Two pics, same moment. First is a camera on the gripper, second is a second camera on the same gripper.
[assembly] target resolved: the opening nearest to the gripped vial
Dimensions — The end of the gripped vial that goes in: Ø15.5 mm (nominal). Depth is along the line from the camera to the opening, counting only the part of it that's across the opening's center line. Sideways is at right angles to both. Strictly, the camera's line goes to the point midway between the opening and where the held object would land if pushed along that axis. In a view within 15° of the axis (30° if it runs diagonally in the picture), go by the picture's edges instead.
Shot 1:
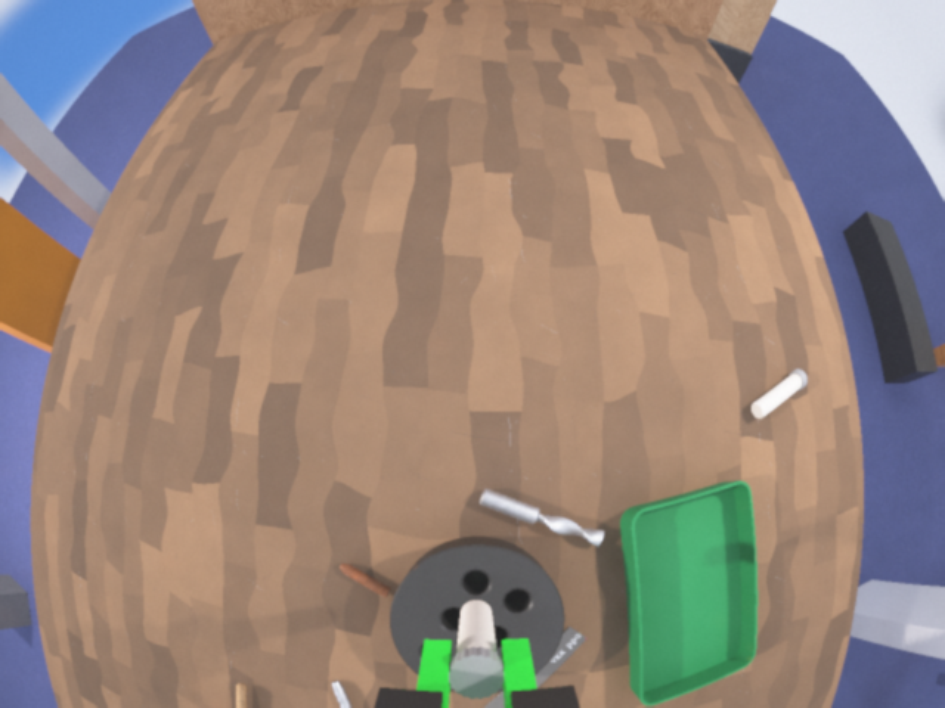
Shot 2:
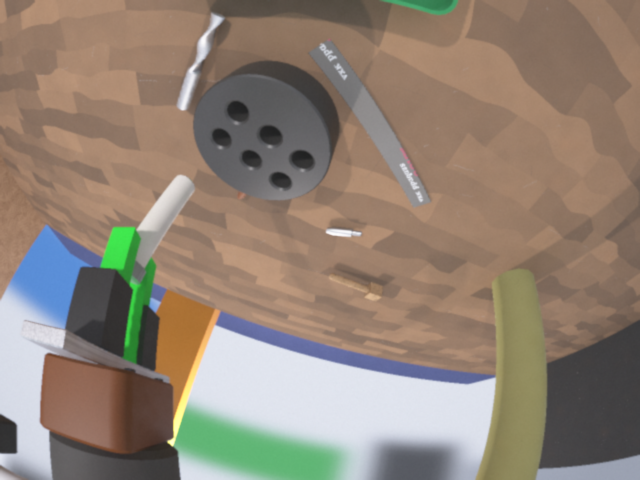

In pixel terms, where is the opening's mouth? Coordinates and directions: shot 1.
(476, 583)

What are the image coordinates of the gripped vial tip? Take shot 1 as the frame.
(476, 613)

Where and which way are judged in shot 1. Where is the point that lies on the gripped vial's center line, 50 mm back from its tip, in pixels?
(476, 653)

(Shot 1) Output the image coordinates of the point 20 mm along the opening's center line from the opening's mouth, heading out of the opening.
(476, 592)

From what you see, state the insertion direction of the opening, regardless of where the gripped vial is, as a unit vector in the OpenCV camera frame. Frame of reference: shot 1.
[0.02, 0.31, 0.95]

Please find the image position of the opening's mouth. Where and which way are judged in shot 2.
(220, 138)

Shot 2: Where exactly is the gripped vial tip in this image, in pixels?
(185, 183)

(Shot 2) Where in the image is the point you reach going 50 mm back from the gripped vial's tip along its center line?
(143, 243)

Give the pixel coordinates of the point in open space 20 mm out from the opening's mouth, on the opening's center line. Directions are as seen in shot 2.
(208, 153)

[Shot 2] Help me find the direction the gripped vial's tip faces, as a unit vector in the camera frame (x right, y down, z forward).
[0.22, -0.77, 0.60]

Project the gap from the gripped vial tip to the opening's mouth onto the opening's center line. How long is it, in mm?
53.8 mm

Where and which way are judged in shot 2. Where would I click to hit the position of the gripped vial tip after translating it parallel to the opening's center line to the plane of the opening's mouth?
(222, 139)

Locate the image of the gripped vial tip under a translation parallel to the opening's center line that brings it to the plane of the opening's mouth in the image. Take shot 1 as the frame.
(476, 585)

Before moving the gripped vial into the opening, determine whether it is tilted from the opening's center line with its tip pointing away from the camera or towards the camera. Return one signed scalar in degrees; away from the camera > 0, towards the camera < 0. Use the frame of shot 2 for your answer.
0
